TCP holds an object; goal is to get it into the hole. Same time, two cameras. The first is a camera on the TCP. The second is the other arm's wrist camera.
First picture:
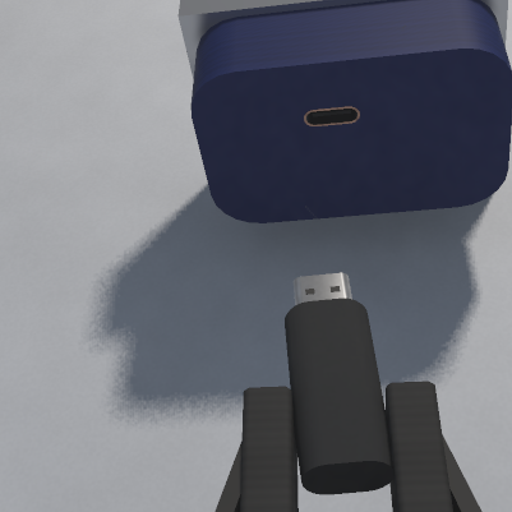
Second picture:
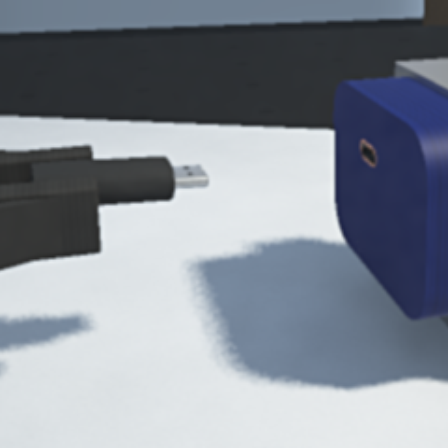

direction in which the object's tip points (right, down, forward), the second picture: [0.94, -0.03, 0.35]
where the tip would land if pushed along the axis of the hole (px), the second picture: (363, 159)
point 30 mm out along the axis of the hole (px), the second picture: (224, 167)
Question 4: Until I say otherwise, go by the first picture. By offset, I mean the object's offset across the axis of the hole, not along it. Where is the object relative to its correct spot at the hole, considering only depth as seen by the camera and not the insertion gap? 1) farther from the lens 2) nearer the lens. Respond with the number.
1
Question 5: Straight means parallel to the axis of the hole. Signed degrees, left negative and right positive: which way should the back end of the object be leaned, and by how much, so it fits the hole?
-3.9°
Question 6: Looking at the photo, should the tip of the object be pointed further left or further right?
It should be pointed further right.
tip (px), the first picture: (320, 279)
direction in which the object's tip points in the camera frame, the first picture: [-0.04, -0.65, 0.76]
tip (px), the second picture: (204, 175)
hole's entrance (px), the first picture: (331, 116)
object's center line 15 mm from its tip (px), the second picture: (128, 180)
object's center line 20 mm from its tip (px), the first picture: (335, 391)
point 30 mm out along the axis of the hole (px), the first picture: (340, 249)
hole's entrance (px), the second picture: (368, 153)
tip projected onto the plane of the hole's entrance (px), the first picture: (313, 128)
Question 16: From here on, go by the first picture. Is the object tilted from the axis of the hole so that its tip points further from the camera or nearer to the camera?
further
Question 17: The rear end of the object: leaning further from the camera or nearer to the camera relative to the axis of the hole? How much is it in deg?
3.7° nearer
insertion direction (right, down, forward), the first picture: [0.02, -0.70, 0.71]
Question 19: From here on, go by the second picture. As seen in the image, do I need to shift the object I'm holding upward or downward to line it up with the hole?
upward
